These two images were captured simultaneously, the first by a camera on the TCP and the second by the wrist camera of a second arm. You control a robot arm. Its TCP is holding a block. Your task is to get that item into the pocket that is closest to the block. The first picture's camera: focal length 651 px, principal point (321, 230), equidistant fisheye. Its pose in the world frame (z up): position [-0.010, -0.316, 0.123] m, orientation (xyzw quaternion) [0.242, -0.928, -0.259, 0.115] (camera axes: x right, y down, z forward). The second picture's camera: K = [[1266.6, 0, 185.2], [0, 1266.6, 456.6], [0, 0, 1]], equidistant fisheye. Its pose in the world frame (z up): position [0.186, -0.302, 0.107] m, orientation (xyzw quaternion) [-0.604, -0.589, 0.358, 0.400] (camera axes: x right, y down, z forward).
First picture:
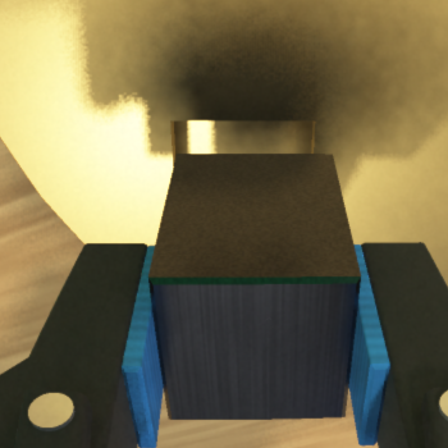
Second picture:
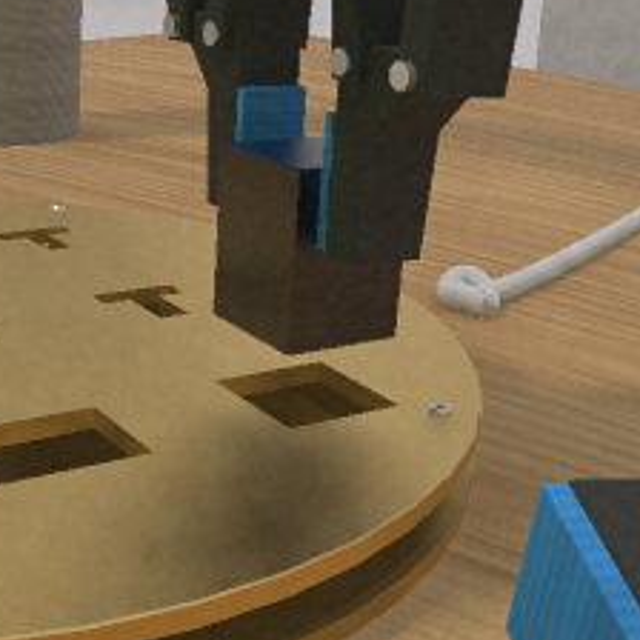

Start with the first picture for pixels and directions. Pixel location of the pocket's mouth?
(243, 184)
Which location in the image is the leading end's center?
(254, 218)
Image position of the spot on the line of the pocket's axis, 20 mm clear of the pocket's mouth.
(241, 245)
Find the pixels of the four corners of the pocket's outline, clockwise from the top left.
(170, 121), (315, 121), (309, 242), (178, 242)
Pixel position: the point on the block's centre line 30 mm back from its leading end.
(255, 339)
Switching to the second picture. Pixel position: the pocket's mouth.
(306, 392)
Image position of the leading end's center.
(303, 327)
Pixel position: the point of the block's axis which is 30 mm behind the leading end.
(314, 170)
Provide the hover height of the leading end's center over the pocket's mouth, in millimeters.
12.5 mm
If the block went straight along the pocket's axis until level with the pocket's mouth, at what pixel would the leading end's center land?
(298, 389)
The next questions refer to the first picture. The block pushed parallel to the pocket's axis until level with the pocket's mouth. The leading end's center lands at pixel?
(254, 182)
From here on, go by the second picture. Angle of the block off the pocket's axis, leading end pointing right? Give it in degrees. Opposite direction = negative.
0
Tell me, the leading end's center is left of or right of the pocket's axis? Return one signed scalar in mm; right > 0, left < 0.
-1.6
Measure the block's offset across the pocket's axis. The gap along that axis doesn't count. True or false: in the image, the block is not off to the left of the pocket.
False
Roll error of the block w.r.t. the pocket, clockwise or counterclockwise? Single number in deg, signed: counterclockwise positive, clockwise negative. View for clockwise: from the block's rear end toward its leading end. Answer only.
0
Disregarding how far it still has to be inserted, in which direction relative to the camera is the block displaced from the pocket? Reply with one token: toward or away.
away
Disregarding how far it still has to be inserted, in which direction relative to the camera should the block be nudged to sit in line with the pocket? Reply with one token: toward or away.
toward
